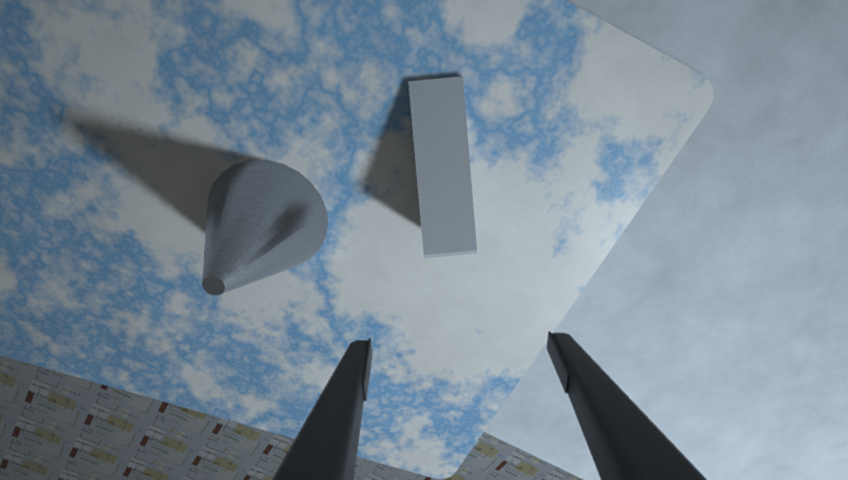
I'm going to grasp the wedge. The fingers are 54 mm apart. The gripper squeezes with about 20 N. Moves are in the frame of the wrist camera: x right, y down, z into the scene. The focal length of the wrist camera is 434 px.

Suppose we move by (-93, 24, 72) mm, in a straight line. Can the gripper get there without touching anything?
Yes

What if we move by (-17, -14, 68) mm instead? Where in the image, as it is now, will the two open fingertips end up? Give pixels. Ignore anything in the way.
(353, 281) and (469, 276)

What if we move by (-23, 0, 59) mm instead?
(335, 314) and (457, 309)

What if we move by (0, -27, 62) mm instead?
(388, 253) and (508, 248)
